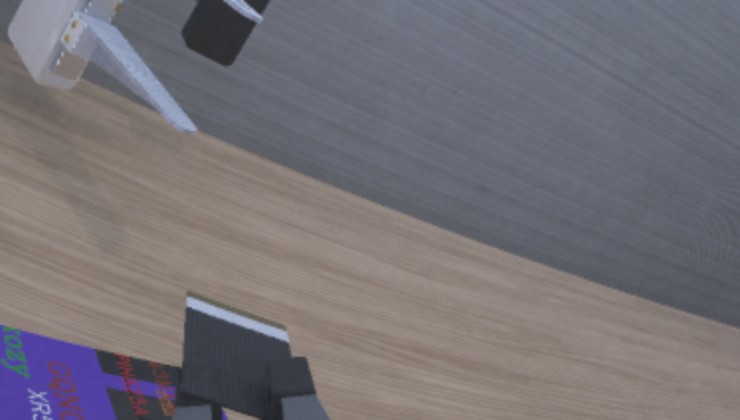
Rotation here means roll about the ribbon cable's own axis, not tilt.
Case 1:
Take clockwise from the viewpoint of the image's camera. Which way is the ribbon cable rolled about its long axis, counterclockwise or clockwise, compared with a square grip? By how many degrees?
clockwise, 28°
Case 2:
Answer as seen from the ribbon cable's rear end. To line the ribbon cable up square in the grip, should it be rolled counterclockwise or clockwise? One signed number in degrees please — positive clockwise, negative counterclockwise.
-28
